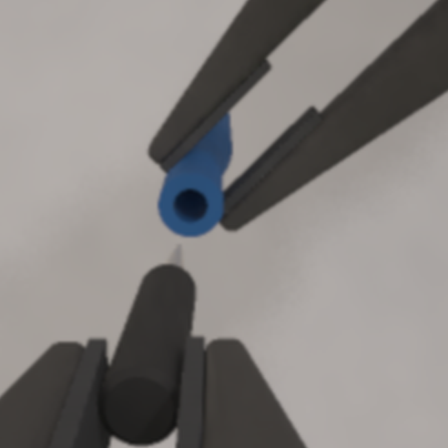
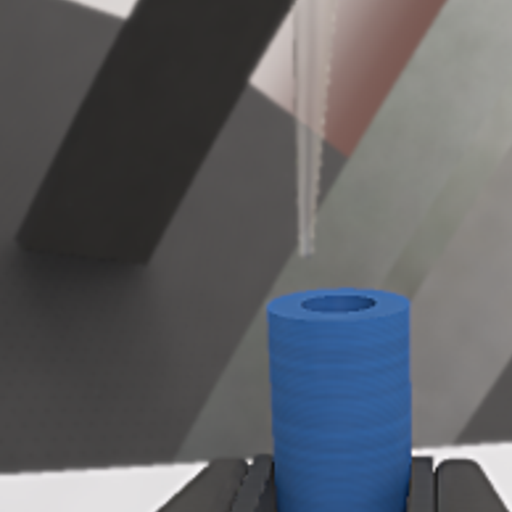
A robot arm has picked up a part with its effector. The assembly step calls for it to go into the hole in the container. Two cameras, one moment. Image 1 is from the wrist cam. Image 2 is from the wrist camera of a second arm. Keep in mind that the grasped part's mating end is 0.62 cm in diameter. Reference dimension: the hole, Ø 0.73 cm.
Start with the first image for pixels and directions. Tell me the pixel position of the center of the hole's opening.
(190, 205)

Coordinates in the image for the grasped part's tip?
(179, 246)

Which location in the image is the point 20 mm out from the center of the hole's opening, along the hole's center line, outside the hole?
(187, 228)

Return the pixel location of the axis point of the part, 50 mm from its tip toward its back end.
(165, 302)

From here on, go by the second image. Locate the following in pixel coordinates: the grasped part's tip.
(305, 255)

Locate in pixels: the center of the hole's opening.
(338, 303)

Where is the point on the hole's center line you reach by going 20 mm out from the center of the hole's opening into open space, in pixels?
(334, 94)

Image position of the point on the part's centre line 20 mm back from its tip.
(311, 59)

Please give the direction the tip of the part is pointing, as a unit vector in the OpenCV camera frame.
[-0.06, 0.93, 0.37]

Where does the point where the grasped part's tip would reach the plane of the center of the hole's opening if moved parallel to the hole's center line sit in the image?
(306, 287)

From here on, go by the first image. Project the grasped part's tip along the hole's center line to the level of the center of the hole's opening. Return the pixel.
(179, 242)

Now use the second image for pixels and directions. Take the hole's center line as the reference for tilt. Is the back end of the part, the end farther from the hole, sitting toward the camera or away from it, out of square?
Toward the camera

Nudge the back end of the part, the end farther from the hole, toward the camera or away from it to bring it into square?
Away from it

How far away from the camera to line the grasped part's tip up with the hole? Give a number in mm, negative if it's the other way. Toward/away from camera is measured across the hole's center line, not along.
-7.7

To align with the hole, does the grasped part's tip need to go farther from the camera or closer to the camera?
Closer

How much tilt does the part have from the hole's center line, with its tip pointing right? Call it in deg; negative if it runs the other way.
-3

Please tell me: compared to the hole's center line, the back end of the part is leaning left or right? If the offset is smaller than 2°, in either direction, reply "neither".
Right

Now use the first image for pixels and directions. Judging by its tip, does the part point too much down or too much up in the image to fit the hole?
down

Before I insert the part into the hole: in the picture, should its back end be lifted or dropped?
Dropped
